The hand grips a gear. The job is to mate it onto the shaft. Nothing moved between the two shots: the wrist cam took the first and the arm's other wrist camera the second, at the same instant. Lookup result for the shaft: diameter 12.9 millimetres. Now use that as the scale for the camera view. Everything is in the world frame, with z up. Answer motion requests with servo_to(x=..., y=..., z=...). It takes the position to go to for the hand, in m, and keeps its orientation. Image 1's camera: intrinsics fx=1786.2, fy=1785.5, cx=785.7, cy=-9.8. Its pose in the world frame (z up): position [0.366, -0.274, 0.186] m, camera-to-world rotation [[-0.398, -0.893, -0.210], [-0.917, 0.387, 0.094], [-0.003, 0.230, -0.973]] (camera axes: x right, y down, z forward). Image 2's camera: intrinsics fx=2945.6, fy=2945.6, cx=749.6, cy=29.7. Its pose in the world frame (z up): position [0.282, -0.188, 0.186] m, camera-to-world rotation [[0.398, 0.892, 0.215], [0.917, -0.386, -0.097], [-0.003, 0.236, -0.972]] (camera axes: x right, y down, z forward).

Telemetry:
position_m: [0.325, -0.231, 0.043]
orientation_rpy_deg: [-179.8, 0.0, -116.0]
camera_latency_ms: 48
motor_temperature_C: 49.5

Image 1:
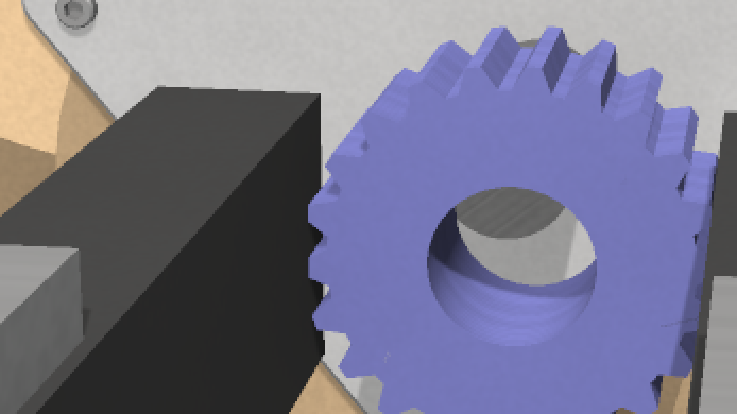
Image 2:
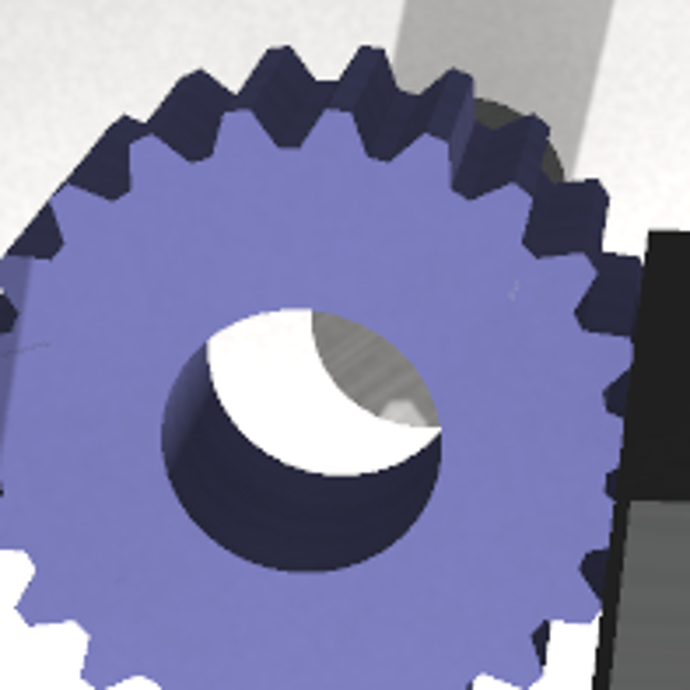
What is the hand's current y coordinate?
-0.231 m

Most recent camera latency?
48 ms

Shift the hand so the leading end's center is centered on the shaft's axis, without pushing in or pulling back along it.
servo_to(x=0.327, y=-0.228, z=0.043)

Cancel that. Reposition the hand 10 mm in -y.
servo_to(x=0.325, y=-0.241, z=0.043)
